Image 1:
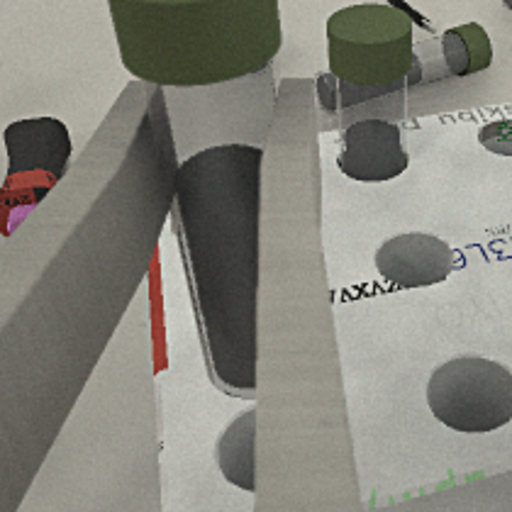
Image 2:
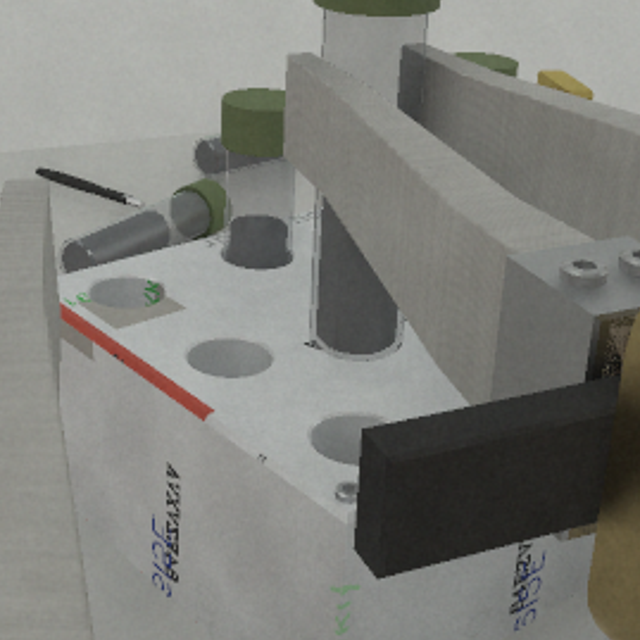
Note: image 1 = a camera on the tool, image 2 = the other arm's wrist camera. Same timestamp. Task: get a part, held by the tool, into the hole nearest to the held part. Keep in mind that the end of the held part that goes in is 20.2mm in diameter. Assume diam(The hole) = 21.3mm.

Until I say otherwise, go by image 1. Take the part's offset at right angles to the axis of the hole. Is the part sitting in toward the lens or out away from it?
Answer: out
